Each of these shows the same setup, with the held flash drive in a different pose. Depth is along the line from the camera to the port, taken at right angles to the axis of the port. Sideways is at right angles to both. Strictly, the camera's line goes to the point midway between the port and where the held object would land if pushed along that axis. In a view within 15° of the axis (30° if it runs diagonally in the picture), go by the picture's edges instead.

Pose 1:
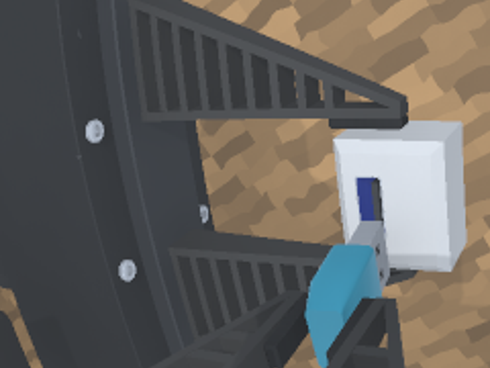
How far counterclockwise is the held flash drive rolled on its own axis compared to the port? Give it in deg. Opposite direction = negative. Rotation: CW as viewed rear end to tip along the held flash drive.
+1

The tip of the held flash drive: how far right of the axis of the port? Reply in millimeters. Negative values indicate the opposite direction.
+5.6
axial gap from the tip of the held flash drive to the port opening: 0.6 mm

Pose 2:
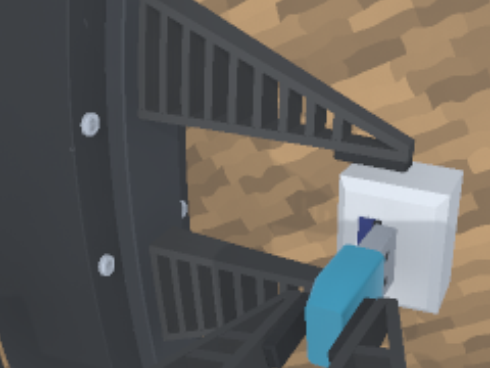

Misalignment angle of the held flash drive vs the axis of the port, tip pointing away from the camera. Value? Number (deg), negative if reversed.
-2

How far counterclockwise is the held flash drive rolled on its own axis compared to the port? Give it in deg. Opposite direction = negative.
0

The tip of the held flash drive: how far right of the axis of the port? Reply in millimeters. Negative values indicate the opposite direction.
+3.3
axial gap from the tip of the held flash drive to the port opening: 0.3 mm

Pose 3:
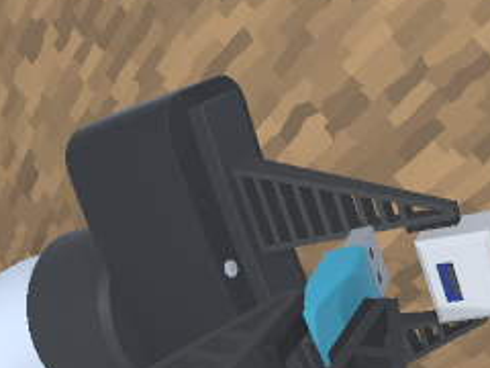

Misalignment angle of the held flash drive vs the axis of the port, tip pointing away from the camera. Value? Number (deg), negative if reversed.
+4

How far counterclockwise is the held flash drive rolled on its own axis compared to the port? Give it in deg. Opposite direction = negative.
-1

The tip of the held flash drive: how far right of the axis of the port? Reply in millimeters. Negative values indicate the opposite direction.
-19.3
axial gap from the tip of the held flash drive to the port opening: 45.6 mm

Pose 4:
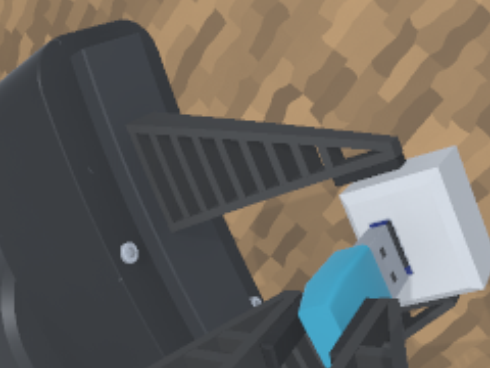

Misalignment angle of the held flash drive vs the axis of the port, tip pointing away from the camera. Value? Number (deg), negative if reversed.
0

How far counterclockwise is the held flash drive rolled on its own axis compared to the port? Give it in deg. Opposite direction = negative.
0
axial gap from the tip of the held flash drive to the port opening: 1.9 mm

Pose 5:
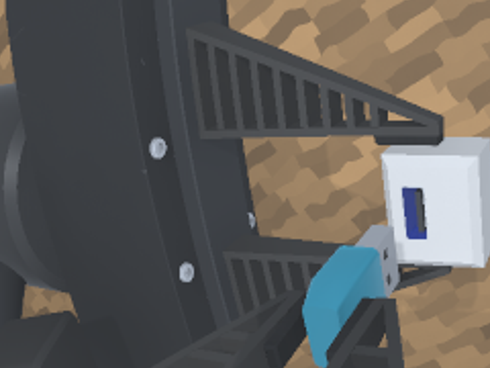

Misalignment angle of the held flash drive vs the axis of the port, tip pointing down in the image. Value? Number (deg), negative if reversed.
0

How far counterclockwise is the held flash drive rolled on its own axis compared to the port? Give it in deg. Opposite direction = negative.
0

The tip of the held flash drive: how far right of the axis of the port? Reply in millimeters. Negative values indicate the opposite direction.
0.0
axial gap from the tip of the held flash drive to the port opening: 19.3 mm
